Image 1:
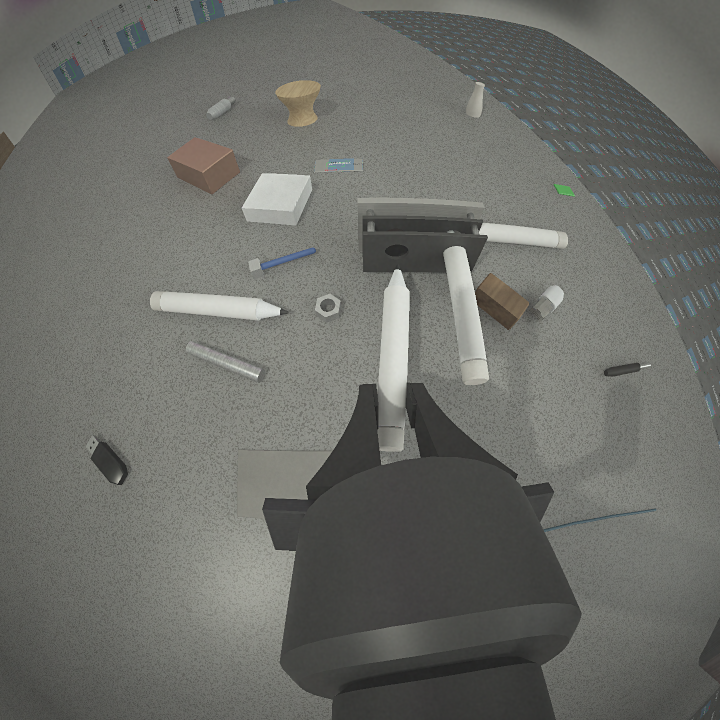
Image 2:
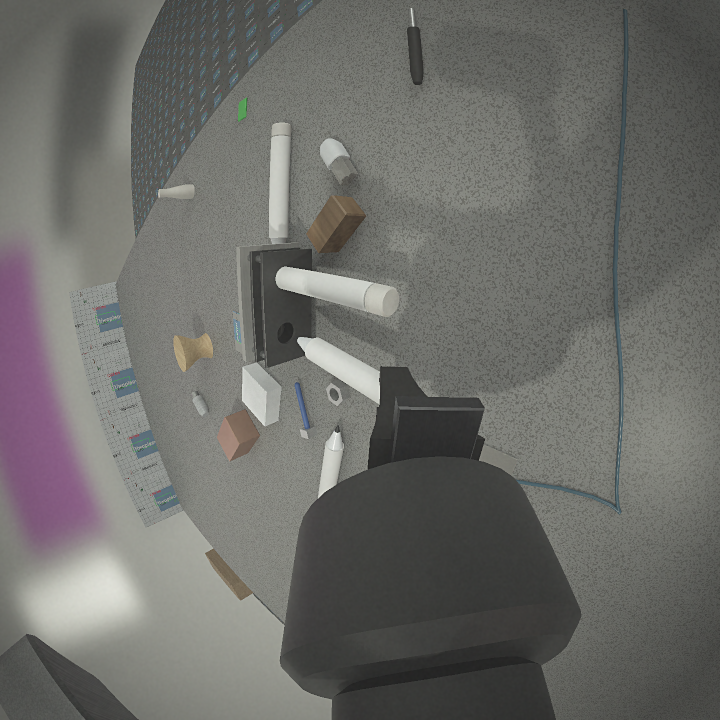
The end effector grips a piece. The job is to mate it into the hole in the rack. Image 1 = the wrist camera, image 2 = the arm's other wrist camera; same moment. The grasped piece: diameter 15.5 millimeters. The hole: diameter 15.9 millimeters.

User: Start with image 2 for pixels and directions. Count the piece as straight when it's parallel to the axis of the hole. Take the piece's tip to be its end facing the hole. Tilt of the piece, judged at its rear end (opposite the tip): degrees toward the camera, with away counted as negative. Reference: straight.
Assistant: -2°

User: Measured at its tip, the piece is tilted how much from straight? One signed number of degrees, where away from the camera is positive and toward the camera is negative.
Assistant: -2°

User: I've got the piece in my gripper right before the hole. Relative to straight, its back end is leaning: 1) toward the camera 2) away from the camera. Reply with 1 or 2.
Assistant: 2

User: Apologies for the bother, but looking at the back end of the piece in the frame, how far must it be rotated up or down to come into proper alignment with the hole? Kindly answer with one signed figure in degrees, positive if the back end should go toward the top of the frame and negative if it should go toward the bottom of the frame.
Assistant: +6°
